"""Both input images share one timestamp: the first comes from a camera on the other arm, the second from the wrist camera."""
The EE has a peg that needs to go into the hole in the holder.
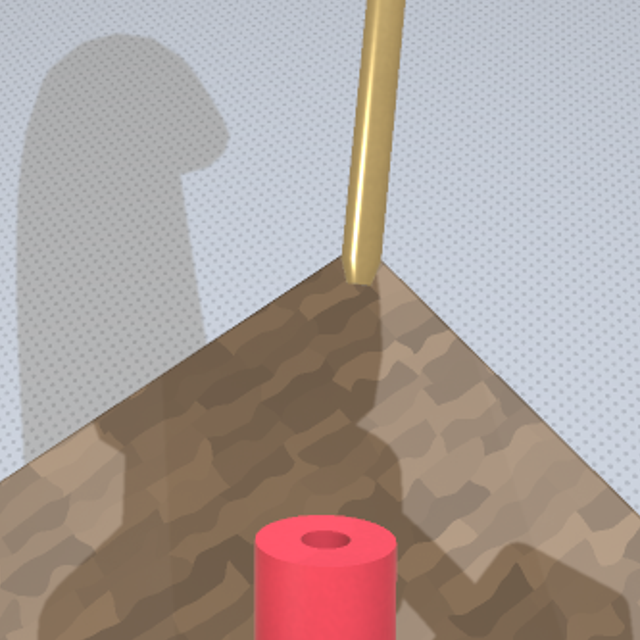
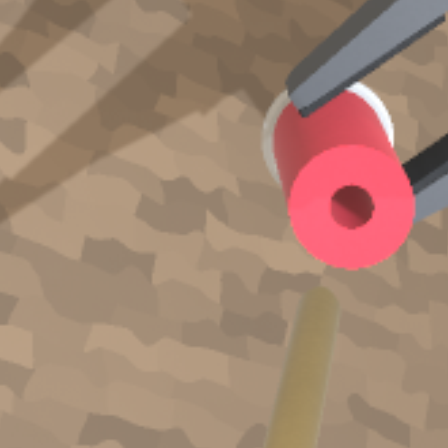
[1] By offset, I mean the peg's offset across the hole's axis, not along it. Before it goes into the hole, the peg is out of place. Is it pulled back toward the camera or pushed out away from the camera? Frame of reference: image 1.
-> Pushed out

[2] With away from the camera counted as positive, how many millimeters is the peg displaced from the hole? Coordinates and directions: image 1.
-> 6.1 mm

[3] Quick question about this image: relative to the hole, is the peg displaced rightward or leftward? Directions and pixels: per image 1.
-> It's displaced rightward.

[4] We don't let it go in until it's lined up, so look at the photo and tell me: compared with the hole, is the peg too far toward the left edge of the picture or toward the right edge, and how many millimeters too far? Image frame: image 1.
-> Toward the right edge, 3.9 mm

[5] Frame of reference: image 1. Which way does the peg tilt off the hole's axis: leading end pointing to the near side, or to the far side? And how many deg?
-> Near side, 10°

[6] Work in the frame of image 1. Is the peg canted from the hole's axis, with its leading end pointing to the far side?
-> No
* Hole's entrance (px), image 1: (325, 539)
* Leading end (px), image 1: (358, 284)
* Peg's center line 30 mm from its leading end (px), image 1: (382, 42)
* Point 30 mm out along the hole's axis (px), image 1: (326, 283)
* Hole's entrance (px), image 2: (351, 207)
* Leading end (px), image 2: (321, 298)
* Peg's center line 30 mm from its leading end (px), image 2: (293, 428)
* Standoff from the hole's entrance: 29.0 mm
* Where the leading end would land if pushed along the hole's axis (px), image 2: (296, 206)
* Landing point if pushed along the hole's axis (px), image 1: (358, 522)

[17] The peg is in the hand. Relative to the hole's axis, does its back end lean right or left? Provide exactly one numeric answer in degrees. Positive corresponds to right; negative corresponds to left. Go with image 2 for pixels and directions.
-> -11
